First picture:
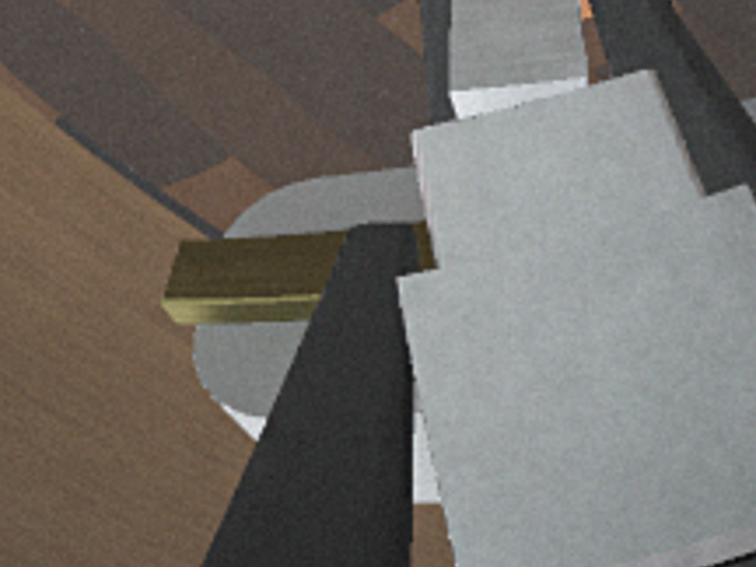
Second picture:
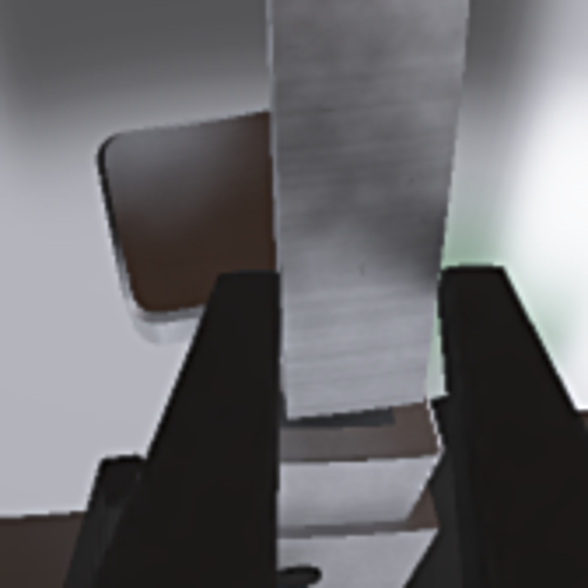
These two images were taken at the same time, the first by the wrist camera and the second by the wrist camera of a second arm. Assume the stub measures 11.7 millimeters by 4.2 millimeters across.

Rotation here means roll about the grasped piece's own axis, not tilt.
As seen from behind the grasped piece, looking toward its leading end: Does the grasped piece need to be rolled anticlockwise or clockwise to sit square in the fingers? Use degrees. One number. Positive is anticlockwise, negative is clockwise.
-7
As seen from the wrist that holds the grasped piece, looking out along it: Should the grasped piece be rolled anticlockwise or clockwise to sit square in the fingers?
Clockwise
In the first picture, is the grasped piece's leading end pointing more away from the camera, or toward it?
Away
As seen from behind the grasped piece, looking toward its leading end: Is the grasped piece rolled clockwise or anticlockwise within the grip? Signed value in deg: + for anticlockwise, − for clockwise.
7
